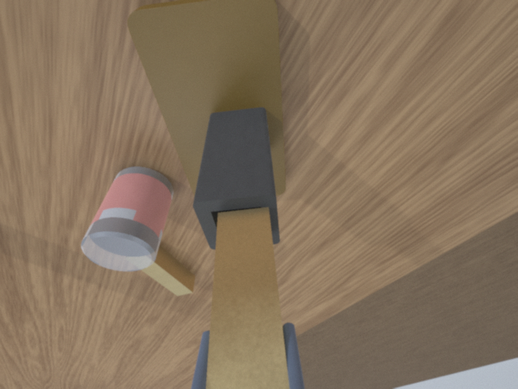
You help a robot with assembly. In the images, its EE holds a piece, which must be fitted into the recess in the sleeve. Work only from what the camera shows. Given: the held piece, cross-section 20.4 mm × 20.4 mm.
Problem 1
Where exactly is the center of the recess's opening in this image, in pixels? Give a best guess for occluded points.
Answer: [239, 225]
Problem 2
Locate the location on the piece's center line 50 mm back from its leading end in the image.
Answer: [251, 358]
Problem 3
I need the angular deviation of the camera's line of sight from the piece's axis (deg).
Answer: 51°
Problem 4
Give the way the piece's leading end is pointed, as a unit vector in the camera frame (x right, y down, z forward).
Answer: [-0.06, -0.70, 0.71]
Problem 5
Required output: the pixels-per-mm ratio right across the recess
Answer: 2.3
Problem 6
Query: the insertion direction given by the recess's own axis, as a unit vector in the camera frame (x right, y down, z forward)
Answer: [-0.04, -0.70, 0.71]
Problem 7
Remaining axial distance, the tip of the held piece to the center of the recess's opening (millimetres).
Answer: 1.5 mm
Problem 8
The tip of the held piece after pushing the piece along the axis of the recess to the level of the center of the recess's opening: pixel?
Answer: [246, 222]
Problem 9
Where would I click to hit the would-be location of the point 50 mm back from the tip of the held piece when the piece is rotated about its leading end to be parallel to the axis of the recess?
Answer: [247, 358]
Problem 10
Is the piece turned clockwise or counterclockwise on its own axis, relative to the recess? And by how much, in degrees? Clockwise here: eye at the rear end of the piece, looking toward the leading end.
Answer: 0°
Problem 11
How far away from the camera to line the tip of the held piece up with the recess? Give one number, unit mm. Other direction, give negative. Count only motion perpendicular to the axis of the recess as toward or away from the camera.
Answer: 2.1
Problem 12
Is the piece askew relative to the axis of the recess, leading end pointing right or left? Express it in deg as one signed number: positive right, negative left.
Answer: -1
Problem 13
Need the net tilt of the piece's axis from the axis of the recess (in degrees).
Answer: 1°
